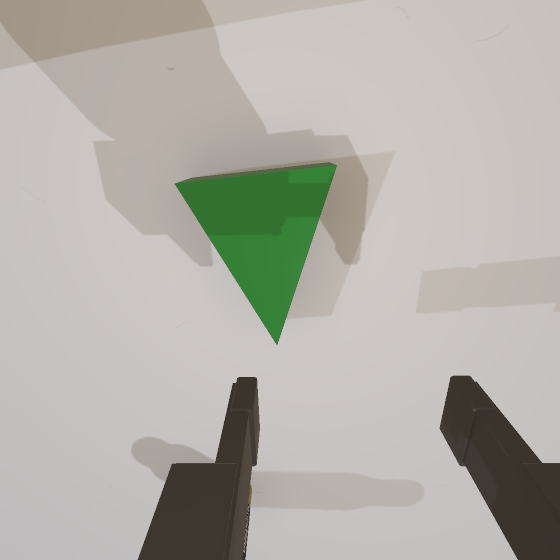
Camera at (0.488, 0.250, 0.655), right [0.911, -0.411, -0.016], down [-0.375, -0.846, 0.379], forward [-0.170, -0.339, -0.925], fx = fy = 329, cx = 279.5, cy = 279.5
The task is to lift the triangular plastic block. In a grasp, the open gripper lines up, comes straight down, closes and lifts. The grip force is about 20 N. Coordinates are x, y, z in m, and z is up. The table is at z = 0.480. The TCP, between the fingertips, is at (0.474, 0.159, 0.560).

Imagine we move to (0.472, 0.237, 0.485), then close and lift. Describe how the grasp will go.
A finger hits the triangular plastic block on the way in.

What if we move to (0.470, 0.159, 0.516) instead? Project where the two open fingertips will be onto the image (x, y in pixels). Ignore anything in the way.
(257, 342) and (396, 341)

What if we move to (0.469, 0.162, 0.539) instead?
(248, 367) and (407, 366)

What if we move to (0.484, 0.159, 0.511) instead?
(284, 327) and (421, 326)

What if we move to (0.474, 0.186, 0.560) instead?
(225, 348) and (425, 347)
